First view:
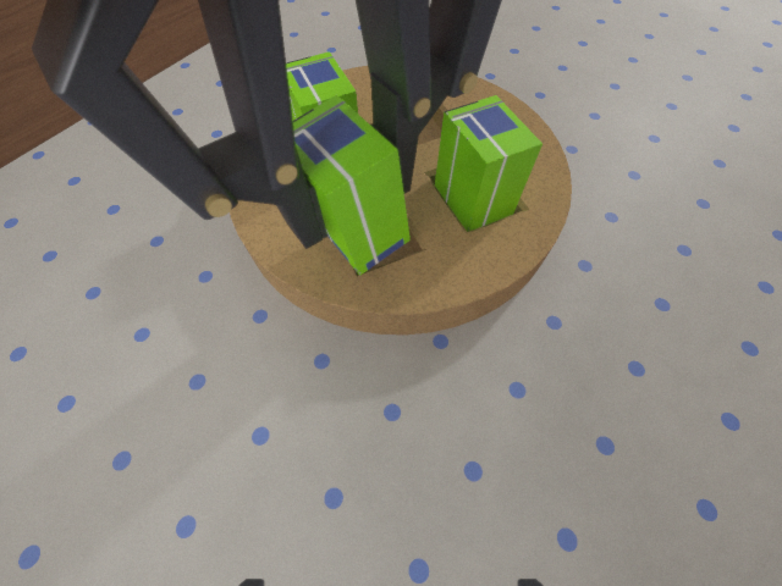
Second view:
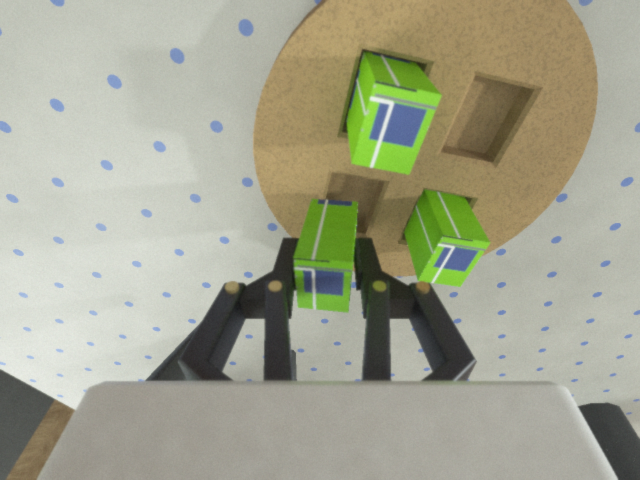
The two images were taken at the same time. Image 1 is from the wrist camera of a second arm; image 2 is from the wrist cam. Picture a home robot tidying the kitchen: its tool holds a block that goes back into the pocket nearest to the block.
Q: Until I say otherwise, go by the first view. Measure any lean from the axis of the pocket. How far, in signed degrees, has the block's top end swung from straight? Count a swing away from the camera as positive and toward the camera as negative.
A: -2.6°
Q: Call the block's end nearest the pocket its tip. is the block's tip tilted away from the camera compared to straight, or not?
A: yes
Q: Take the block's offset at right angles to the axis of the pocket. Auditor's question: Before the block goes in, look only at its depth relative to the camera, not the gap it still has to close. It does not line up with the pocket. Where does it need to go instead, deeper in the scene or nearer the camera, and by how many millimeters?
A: Deeper in the scene, 8 mm
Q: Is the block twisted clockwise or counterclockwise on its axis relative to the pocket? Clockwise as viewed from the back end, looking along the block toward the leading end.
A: Counterclockwise
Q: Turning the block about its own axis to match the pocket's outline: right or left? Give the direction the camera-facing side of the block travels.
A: Left
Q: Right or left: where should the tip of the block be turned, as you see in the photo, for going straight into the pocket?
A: left
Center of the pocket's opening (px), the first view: (374, 227)
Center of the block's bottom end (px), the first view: (362, 231)
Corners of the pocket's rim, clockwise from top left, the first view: (328, 208), (386, 188), (422, 246), (359, 271)
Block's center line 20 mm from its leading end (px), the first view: (349, 192)
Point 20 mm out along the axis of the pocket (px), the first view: (371, 188)
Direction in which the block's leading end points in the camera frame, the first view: [0.12, 0.42, 0.90]
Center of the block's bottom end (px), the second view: (334, 225)
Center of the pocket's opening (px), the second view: (350, 207)
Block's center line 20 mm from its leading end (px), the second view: (328, 253)
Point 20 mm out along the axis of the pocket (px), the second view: (352, 233)
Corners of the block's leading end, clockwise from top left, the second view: (311, 198), (358, 201), (354, 249), (313, 245)
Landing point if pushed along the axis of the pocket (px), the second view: (333, 214)
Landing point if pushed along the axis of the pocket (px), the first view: (363, 245)
